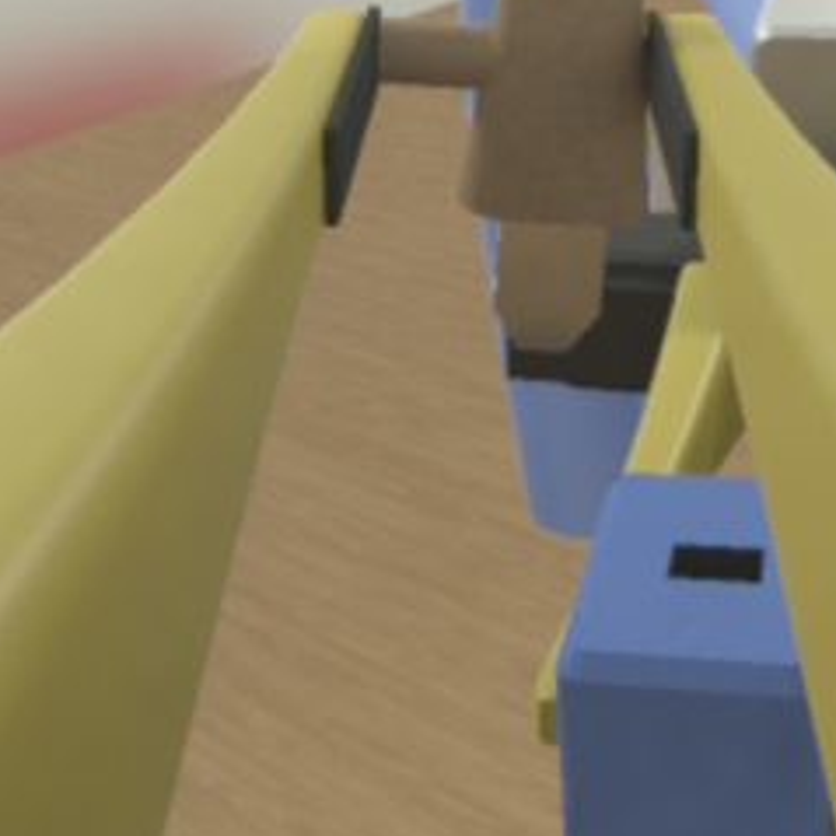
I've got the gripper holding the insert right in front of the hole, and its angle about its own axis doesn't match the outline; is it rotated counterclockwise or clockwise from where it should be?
It's rotated 11° counterclockwise from where it should be.
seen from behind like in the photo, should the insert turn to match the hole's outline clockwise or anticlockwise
clockwise
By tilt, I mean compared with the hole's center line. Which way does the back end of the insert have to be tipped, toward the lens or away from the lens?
Away from the lens
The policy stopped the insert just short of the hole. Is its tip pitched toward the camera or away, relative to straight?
Its tip is pitched away from the camera.
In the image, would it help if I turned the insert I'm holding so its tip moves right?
Yes
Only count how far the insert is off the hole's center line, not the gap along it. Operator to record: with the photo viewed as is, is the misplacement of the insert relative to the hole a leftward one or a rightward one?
Leftward
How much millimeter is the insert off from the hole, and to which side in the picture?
15 mm to the left
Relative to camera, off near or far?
Near
